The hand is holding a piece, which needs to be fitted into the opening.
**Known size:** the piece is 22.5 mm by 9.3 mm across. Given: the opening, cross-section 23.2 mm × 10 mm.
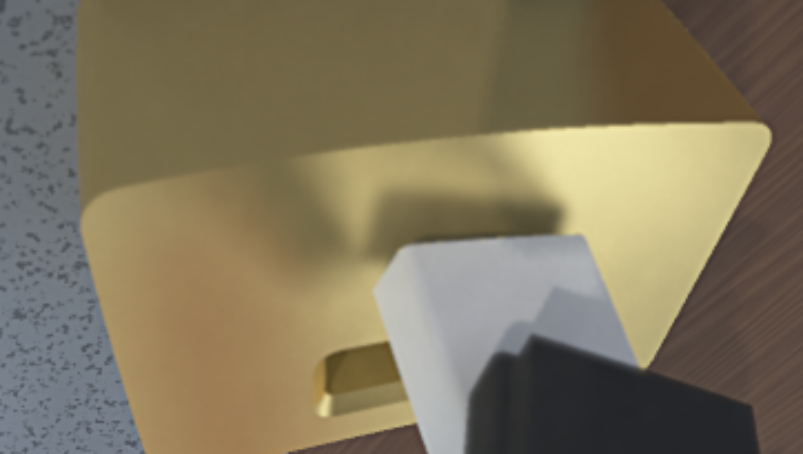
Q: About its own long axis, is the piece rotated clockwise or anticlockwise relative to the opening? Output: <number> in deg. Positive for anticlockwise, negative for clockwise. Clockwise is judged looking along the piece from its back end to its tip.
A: -12

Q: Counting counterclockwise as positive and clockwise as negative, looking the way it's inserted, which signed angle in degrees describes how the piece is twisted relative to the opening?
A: -12°

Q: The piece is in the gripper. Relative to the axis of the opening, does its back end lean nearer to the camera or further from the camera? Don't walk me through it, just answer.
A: Further

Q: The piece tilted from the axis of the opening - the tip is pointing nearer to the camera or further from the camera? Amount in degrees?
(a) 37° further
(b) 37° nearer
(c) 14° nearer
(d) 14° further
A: c

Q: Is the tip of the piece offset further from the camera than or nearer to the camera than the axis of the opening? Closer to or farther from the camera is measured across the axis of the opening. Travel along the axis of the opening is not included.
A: Nearer

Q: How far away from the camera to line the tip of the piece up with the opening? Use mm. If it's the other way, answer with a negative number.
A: 18.0

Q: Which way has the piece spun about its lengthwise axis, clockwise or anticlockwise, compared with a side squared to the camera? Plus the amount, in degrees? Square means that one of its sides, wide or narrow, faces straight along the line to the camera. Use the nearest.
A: 35° clockwise
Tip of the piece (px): (481, 260)
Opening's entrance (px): (419, 368)
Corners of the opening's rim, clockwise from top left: (329, 362), (513, 327), (498, 374), (328, 409)
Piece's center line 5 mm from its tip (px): (497, 302)
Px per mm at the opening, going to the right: 8.1
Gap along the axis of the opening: 2.1 mm
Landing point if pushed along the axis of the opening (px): (474, 246)
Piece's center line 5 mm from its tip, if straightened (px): (498, 295)
